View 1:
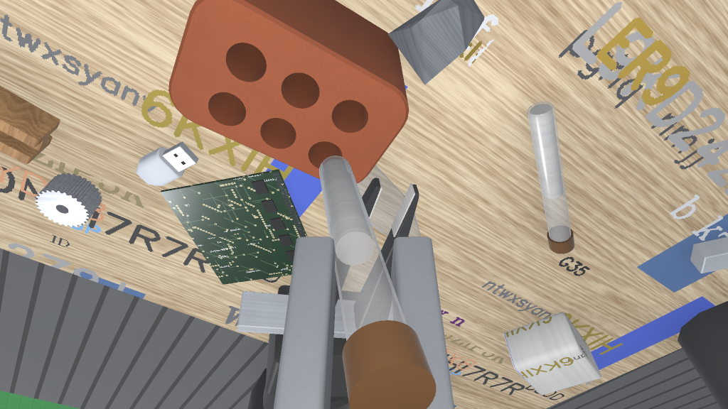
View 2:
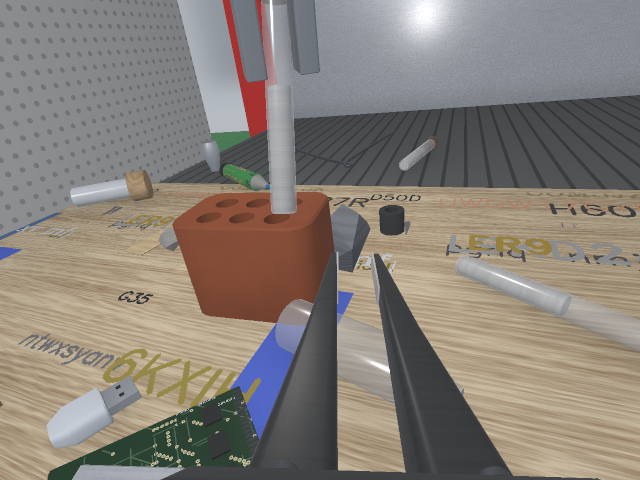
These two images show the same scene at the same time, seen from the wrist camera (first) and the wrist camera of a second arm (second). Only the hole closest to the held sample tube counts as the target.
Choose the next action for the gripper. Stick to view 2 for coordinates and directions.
Swing the held sample tube's rear end 8° left and 14° towards the camera, pivoting on its leading end. Move the held sample tube 3.8 mm left and 3.5 mm away from the camera. Then push it straight in.
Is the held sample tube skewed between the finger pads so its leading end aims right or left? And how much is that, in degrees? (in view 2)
9° left
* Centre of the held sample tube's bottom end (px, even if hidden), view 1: (334, 170)
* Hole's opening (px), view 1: (325, 156)
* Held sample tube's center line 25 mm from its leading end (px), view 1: (342, 199)
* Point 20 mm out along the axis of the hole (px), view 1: (321, 189)
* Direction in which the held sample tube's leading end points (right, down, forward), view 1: [-0.16, -0.44, 0.88]
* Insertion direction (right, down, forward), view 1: [0.00, -0.65, 0.76]
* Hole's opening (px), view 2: (276, 218)
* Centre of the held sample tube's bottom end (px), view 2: (284, 212)
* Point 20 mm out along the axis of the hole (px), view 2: (269, 177)
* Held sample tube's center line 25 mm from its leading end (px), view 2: (281, 156)
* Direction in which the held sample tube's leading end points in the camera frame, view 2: [0.02, 0.98, 0.21]
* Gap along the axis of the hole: 3.5 mm
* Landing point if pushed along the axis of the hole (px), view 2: (285, 219)
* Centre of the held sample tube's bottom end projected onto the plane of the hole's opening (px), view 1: (335, 164)
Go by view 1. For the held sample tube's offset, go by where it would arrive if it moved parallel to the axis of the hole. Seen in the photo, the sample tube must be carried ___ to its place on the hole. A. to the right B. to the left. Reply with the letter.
B
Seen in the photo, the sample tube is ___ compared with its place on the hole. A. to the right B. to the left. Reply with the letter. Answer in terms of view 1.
A
